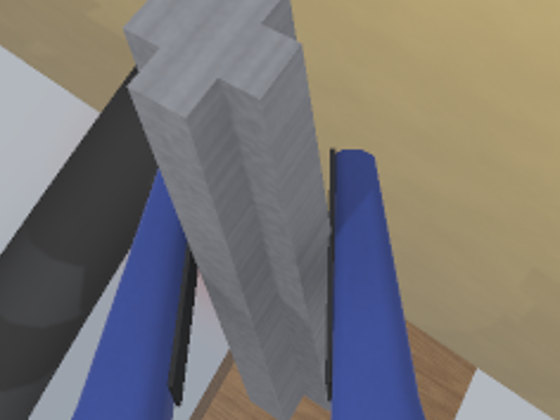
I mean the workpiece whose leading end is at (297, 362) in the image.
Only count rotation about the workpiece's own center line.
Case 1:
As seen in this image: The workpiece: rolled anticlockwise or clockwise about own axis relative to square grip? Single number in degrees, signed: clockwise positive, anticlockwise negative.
31

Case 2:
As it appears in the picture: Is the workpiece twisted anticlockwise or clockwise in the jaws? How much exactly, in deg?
31° clockwise

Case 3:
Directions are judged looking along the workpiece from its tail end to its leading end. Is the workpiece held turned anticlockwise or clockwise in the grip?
clockwise

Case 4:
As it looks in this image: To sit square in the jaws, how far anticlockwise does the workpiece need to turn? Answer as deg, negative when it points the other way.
31
